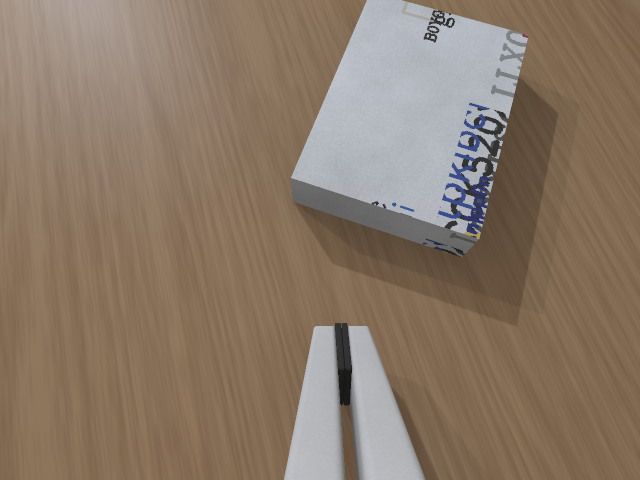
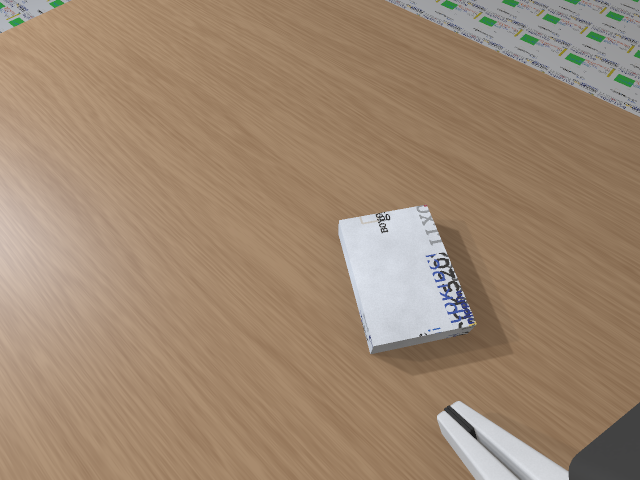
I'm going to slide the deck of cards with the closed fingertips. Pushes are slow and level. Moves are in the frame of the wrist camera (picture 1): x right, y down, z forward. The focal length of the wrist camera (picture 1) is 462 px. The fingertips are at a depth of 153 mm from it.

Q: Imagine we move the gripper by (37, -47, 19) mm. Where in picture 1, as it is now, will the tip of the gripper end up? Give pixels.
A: (437, 203)

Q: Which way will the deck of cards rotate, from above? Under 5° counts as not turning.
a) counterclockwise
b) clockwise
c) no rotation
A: a
